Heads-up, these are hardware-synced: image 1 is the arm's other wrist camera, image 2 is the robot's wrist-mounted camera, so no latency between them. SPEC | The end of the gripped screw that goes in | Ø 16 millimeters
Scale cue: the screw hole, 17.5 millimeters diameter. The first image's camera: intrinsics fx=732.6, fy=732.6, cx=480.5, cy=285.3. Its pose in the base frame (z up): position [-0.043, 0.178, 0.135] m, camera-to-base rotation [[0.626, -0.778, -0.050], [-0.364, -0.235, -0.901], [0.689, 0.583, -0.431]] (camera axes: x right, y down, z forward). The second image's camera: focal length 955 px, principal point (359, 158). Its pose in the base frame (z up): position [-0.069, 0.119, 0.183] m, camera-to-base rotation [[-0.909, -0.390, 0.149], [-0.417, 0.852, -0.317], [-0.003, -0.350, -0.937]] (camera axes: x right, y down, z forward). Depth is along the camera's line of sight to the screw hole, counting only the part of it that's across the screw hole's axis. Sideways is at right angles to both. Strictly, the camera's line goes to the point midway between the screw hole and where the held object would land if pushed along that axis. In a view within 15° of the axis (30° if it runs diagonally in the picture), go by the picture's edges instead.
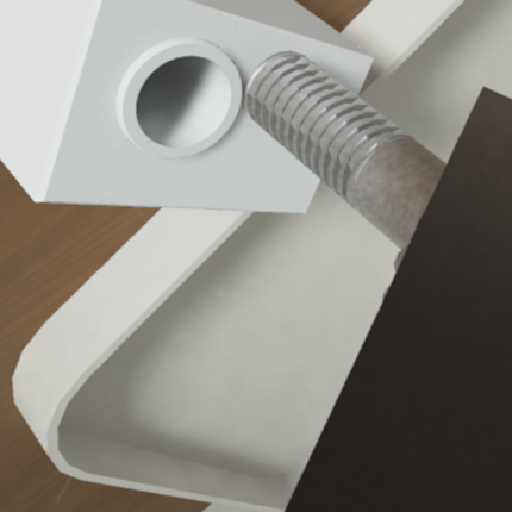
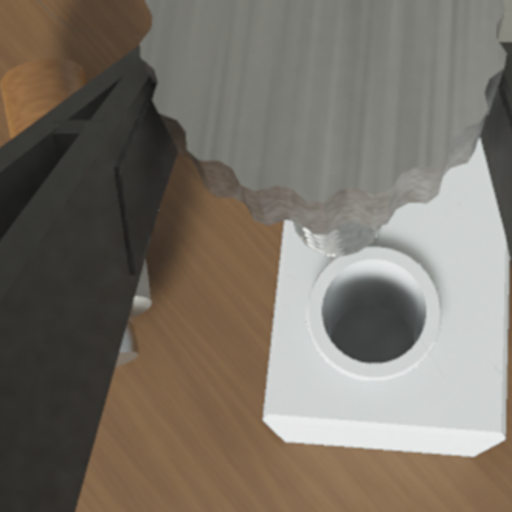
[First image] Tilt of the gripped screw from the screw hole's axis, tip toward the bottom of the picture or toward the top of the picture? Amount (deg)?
0°
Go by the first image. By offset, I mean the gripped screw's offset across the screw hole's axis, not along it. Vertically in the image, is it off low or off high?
High
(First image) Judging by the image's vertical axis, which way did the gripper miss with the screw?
Up
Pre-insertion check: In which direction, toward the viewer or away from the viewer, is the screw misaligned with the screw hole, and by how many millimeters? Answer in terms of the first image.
Away from the viewer, 11 mm
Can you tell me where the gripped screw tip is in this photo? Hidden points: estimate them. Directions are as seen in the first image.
(280, 89)
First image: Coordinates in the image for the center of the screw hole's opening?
(185, 103)
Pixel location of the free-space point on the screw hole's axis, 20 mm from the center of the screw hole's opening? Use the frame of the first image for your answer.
(249, 161)
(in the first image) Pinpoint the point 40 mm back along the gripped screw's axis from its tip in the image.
(420, 203)
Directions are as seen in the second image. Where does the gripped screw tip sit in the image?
(338, 213)
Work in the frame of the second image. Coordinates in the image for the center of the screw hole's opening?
(374, 310)
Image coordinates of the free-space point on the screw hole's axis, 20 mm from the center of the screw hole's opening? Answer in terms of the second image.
(375, 283)
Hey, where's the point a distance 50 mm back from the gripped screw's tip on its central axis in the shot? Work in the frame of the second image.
(328, 89)
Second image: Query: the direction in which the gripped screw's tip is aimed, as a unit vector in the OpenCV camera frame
[0.00, 0.35, 0.94]
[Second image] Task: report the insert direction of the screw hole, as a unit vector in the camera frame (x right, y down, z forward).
[0.00, 0.35, 0.94]
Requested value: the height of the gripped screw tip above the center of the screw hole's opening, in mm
3 mm
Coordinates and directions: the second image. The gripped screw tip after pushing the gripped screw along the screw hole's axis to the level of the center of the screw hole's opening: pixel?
(339, 218)
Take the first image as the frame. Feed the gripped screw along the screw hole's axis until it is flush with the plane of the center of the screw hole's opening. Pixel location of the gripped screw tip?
(271, 81)
